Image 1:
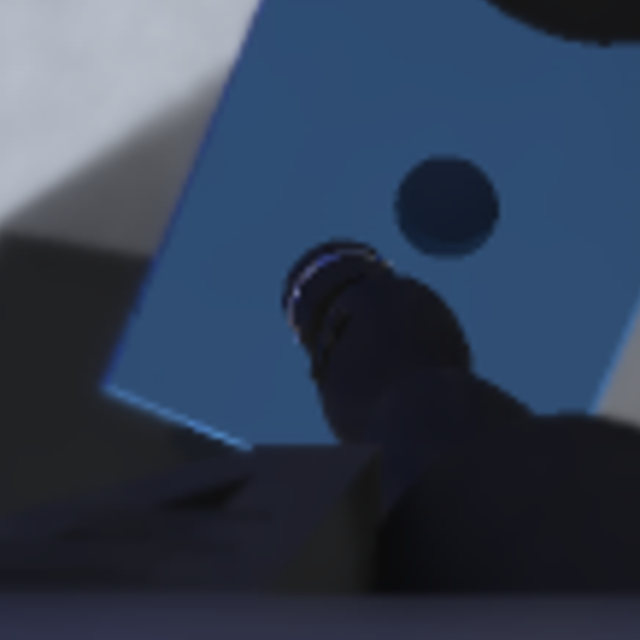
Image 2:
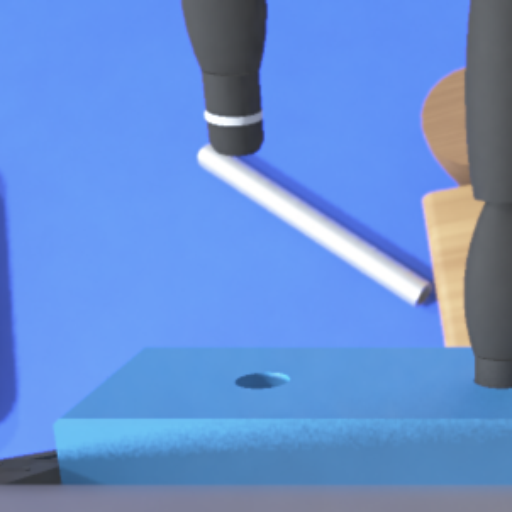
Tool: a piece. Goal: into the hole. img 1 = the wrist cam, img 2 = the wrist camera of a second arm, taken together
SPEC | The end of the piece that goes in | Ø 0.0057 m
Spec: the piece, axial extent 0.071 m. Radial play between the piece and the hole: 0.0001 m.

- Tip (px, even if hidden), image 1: [337, 291]
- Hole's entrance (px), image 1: [446, 207]
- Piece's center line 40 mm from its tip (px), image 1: [516, 555]
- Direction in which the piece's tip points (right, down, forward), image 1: [-0.30, -0.27, 0.92]
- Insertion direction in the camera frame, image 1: [-0.04, -0.21, 0.98]
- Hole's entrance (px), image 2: [262, 380]
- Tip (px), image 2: [237, 148]
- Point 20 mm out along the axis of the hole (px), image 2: [249, 194]
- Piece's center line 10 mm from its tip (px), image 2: [228, 49]
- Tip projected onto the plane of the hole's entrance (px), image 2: [253, 371]
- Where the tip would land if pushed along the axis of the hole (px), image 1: [379, 210]
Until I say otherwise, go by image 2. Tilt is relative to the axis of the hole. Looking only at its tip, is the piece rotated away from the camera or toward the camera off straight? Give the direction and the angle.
Away from the camera, 16°
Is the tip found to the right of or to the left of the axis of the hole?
Left
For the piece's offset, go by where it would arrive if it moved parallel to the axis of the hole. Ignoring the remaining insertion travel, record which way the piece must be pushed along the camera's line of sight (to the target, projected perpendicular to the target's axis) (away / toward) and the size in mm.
Toward, 3.7 mm
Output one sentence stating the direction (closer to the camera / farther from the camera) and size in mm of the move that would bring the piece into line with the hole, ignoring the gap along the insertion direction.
Move it 3.7 mm closer to the camera.
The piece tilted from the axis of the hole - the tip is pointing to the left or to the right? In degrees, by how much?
Right, 1°
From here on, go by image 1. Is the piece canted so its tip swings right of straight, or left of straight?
Left
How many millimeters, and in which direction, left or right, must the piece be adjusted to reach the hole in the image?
3.8 mm, right
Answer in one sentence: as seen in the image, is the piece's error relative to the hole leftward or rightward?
Its error is leftward.
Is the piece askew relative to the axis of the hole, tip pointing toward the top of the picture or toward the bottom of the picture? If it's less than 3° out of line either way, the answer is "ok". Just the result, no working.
Up
